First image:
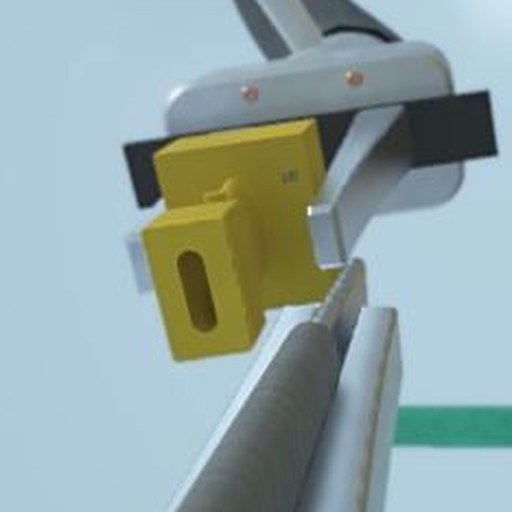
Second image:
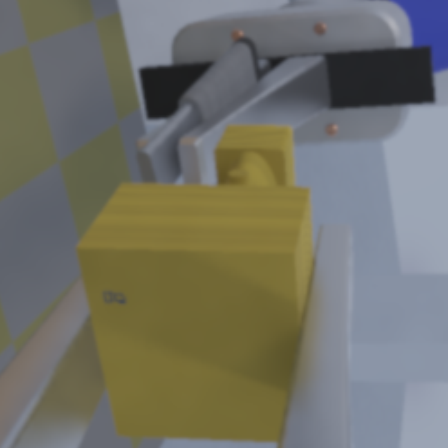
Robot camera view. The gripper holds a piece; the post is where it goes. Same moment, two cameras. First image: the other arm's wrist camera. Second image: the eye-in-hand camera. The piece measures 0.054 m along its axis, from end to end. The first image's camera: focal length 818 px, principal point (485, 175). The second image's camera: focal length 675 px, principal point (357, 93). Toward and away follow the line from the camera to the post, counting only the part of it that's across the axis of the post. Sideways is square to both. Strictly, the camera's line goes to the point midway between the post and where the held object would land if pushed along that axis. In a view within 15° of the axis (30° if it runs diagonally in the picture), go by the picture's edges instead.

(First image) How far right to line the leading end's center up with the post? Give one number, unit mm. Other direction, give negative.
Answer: 29
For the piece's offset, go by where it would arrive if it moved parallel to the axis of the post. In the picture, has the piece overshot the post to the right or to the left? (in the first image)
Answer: It has overshot to the left.
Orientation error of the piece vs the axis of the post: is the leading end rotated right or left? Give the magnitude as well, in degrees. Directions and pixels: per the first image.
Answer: right, 5.5°
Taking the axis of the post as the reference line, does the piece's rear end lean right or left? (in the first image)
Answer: left
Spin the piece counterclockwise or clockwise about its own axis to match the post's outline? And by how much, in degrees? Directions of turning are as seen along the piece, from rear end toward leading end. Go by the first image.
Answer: counterclockwise, 7.0°
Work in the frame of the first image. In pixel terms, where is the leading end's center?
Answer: (197, 292)
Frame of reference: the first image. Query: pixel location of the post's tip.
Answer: (357, 295)
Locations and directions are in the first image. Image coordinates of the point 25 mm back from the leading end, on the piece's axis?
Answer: (233, 245)
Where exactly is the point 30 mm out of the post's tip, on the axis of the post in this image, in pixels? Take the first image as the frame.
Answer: (387, 237)
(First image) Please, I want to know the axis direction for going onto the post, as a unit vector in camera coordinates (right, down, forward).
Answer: [-0.05, 0.26, -0.96]
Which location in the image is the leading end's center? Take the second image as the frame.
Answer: (262, 174)
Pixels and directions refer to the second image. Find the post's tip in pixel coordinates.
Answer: (149, 178)
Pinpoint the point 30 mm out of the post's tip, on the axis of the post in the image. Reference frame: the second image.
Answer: (82, 255)
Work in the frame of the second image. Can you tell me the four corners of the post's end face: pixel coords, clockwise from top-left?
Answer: (134, 152), (148, 151), (163, 203), (149, 203)
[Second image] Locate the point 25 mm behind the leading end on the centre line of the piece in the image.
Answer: (238, 241)
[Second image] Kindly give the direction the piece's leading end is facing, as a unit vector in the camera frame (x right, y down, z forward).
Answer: [0.06, -0.40, 0.91]
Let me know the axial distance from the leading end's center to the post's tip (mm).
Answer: 1 mm
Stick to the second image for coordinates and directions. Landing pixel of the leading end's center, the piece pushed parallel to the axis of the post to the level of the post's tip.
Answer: (264, 172)
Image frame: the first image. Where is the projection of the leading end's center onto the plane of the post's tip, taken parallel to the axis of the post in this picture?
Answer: (195, 294)
